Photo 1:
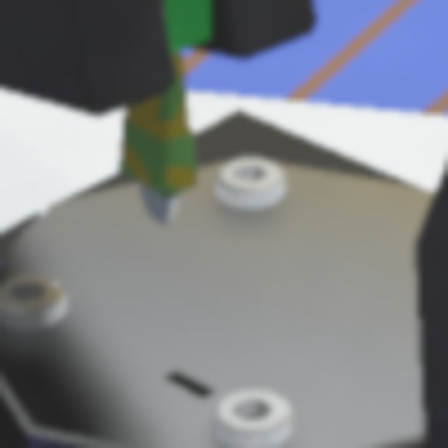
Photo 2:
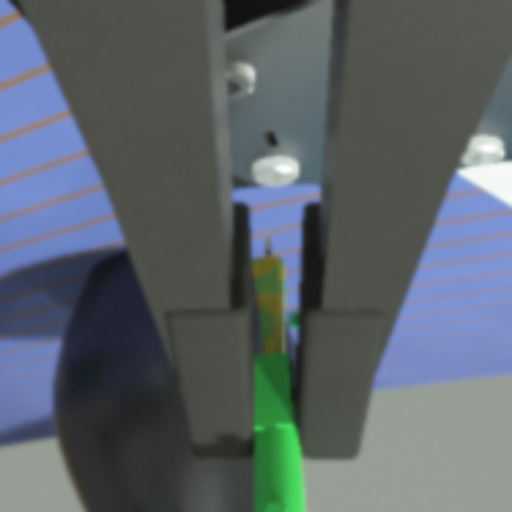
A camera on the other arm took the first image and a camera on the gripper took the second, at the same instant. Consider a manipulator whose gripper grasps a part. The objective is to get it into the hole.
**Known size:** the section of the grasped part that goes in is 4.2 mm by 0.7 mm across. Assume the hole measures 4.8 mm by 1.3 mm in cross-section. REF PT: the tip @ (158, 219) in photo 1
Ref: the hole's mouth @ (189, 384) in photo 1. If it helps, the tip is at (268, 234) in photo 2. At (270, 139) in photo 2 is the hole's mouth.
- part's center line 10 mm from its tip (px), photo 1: (156, 117)
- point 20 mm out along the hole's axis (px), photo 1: (187, 190)
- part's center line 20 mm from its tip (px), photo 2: (274, 376)
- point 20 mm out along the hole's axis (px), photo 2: (277, 268)
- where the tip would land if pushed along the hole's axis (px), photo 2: (262, 130)
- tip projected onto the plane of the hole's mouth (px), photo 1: (161, 373)

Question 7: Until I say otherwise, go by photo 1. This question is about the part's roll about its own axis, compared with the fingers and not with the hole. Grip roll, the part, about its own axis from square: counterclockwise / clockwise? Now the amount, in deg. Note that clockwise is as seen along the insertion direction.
Can't tell exactly from this view: probably between 19 deg clockwise and 14 deg counterclockwise. A closer look or another angle would help.

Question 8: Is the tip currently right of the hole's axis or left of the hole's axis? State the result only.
left

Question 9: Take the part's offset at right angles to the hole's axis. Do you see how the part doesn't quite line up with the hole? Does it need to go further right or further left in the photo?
It needs to go further right.

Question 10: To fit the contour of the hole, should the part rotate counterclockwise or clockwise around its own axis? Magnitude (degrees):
Unclear from this view: somewhere between 12 deg clockwise and 20 deg counterclockwise. I'd look again from closer, or from another side.
